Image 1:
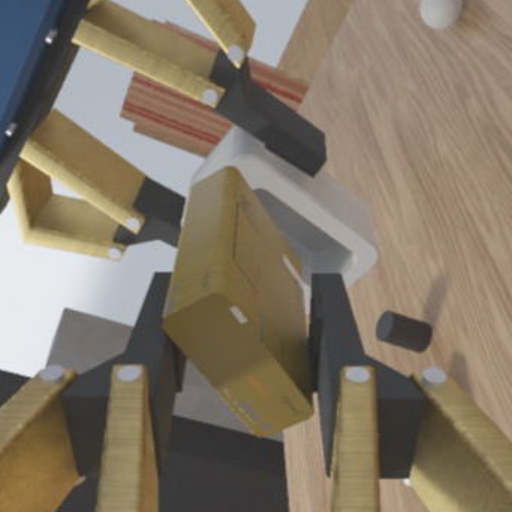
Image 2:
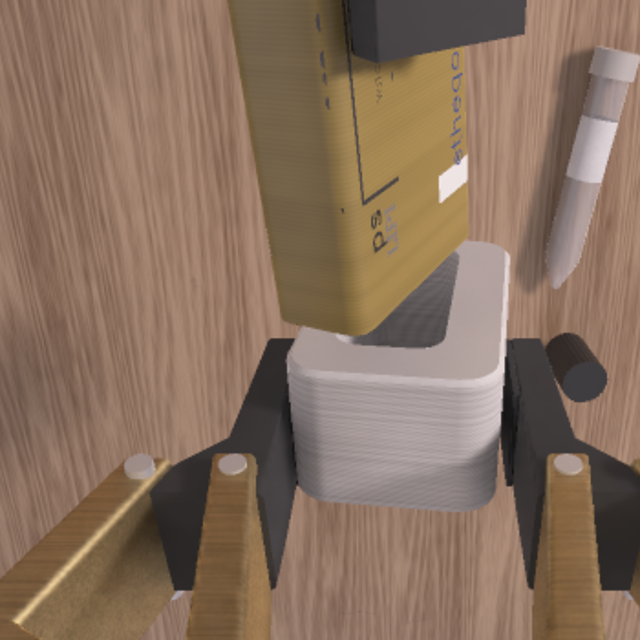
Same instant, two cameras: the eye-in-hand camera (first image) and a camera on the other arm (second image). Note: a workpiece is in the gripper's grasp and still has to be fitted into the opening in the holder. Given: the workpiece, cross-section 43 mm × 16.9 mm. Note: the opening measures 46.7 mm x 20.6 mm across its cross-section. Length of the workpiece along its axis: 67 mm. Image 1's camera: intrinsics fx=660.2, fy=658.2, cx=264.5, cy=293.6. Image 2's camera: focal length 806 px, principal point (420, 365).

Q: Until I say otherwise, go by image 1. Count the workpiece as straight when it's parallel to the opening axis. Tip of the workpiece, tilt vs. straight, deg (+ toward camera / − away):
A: -4°
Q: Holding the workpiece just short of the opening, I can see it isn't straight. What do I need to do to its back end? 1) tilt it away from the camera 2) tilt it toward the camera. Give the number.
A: 1
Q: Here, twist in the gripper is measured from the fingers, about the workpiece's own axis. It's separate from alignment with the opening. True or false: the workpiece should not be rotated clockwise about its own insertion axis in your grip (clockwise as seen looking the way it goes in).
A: False
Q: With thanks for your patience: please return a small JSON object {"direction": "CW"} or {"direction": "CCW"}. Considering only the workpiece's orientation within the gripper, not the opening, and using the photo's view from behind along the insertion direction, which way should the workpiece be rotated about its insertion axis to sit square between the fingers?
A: {"direction": "CW"}
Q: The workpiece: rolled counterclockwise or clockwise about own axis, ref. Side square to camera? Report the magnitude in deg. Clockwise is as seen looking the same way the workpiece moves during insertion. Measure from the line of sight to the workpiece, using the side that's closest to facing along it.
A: 34° counterclockwise
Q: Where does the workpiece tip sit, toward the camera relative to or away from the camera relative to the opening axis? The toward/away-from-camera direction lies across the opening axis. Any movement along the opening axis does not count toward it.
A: toward
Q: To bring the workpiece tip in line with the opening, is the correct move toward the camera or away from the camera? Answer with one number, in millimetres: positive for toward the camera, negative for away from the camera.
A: -13
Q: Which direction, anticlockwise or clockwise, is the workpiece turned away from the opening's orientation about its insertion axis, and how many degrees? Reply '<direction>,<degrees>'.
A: clockwise,20
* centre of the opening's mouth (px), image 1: (291, 242)
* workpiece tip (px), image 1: (247, 229)
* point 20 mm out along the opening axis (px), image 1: (293, 277)
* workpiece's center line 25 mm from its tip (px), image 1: (245, 272)
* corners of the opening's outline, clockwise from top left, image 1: (256, 182), (362, 259), (322, 295), (217, 225)
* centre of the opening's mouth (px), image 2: (403, 290)
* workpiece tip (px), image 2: (382, 272)
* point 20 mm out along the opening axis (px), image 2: (402, 196)
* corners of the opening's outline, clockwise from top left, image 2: (372, 244), (461, 248), (442, 350), (329, 343)
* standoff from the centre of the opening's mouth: 13 mm
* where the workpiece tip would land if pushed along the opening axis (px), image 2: (383, 335)
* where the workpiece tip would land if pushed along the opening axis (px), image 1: (248, 209)
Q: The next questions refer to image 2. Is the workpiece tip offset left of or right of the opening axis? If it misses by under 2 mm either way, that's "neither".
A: left
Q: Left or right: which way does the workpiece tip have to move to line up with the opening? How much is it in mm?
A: 4 mm right
